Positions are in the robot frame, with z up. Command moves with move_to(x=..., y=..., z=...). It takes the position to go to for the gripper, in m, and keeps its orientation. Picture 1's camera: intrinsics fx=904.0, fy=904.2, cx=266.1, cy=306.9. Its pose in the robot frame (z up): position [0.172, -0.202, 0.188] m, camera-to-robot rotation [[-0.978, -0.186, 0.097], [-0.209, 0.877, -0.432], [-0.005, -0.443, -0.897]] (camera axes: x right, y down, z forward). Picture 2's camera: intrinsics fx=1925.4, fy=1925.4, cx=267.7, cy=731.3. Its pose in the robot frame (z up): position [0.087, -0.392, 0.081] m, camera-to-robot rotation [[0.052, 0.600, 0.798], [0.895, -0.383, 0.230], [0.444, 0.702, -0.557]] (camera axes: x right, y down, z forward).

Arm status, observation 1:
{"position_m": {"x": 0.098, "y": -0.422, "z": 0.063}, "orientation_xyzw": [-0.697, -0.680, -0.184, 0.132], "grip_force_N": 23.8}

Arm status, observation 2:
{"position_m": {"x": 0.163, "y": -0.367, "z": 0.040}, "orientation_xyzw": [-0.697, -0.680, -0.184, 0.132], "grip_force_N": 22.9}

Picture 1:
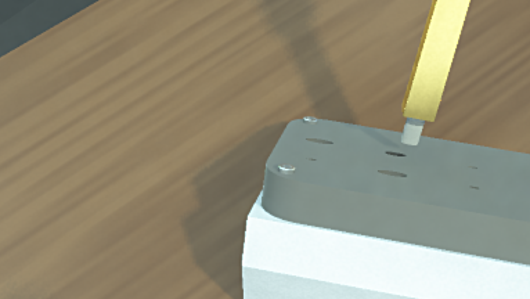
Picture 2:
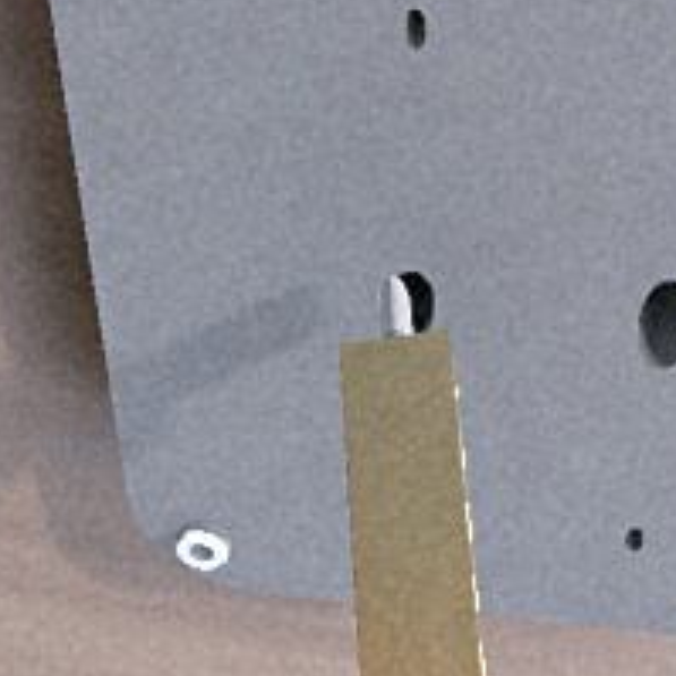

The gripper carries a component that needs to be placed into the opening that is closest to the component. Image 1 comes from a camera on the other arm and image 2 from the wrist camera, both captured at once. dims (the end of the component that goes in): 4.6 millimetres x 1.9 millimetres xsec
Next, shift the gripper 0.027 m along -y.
move_to(x=0.163, y=-0.394, z=0.040)

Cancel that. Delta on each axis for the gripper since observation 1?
{"x": 0.065, "y": 0.055, "z": -0.023}

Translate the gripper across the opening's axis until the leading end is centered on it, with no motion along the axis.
move_to(x=0.166, y=-0.366, z=0.040)
